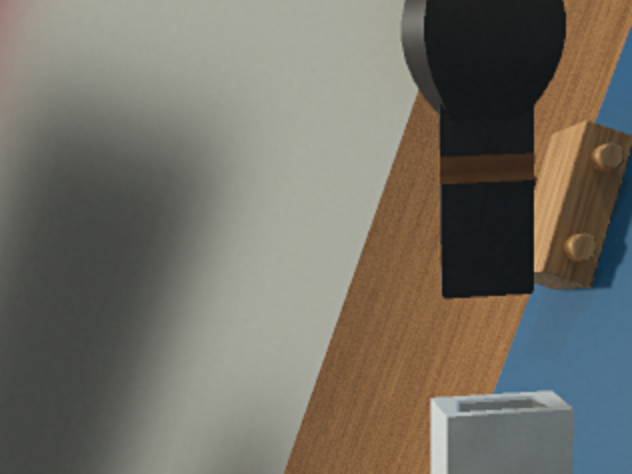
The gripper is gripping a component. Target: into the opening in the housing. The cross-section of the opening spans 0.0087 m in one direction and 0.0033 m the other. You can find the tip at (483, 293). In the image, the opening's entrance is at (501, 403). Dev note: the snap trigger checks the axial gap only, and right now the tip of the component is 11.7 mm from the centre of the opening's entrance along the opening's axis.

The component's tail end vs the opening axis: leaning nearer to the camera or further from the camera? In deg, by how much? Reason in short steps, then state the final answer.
If it were straight, the component would be seen about 78° from end-on
It's seen about 80° from end-on
Its tail end leans 80 - 78 = 2° further from the camera, so its tip points nearer to the camera
Answer: 2° further
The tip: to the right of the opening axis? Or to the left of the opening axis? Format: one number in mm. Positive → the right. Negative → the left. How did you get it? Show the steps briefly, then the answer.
Tip at (483, 293), opening at (501, 403)
Gap along the axis ≈ 11.7 mm
Pushed straight in, it lands at (482, 421)
Its miss has a component of 18.3 px to the left
Scale that way ≈ 11.07 px/mm
Offset = 18.3 / 11.07 = 1.7 mm
Answer: -1.7
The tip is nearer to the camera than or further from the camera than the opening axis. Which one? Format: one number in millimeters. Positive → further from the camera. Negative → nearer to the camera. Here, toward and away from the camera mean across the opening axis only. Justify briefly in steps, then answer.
Tip at (483, 293), opening at (501, 403)
Gap along the axis ≈ 11.7 mm
Pushed straight in, it lands at (482, 421)
Its miss has a component of 18.4 px nearer to the camera
Scale that way ≈ 3.17 px/mm
Offset = 18.4 / 3.17 = 5.8 mm
Answer: -5.8
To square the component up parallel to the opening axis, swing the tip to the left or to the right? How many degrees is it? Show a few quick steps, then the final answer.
Tip at (483, 293)
20 mm back along its center line: (481, 64)
If it were straight, that would be at (484, 64)
The difference has a component of 2.3 px to the left
At about 11.85 px/mm, that's 2.3 / 11.85 = 0.2 mm
Its tail end leans asin(0.2 / 20) = 1° that way, so its tip points to the right
Answer: 1° left
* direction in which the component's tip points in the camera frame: [0.03, 0.99, 0.16]
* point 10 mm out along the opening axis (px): (501, 299)
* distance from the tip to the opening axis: 6.0 mm
